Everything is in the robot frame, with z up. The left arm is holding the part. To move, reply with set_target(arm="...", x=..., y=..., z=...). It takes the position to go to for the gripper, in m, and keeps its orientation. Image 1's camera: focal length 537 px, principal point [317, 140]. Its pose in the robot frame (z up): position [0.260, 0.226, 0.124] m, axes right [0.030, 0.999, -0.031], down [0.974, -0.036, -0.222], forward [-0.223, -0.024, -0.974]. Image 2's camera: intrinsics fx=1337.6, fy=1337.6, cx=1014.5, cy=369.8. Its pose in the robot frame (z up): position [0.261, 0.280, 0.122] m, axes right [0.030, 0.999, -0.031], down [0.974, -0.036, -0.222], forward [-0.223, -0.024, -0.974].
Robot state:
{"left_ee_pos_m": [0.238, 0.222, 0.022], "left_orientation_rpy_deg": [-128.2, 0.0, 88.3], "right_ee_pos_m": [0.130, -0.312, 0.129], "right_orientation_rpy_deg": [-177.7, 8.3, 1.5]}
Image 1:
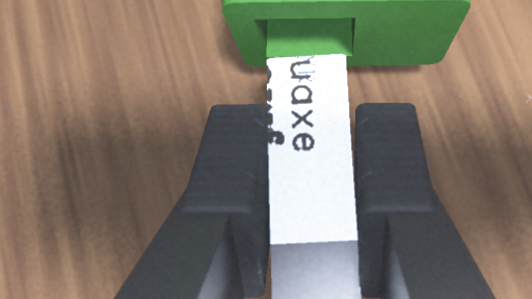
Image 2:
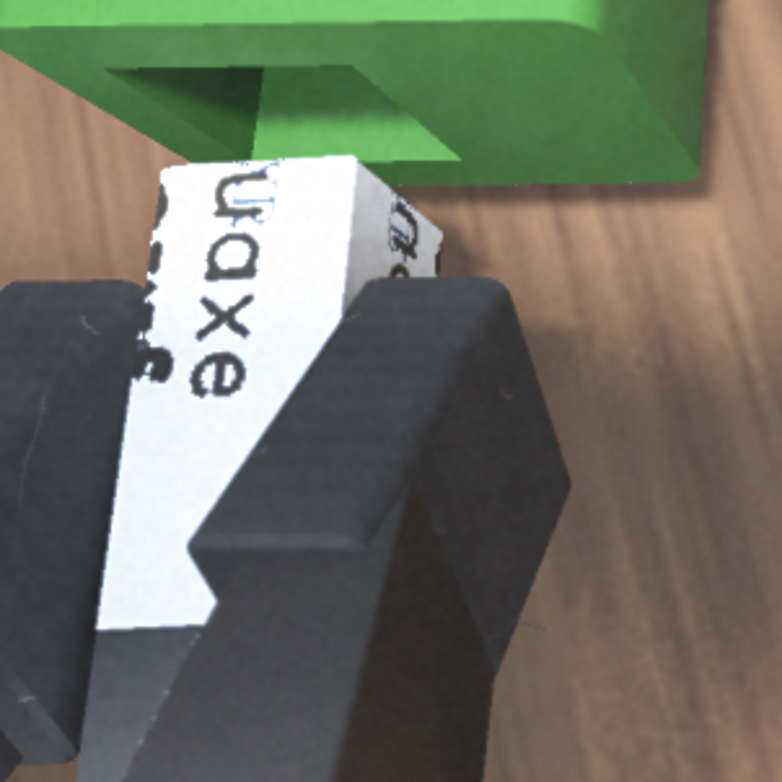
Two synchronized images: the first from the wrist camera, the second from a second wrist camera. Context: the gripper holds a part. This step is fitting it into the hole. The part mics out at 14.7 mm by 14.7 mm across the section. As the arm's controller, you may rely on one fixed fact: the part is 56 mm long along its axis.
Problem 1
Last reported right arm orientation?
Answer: [-177.7, 8.3, 1.5]

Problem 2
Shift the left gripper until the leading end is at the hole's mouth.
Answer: set_target(arm="left", x=0.233, y=0.222, z=0.025)
